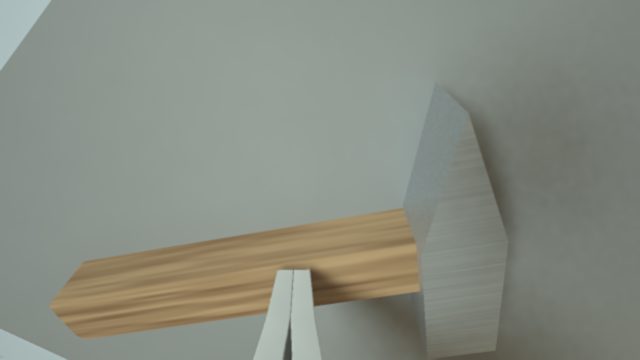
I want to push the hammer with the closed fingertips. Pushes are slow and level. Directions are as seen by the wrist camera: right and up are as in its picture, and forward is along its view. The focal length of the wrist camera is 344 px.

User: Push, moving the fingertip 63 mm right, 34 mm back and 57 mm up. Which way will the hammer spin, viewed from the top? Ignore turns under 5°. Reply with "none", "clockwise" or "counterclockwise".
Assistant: clockwise
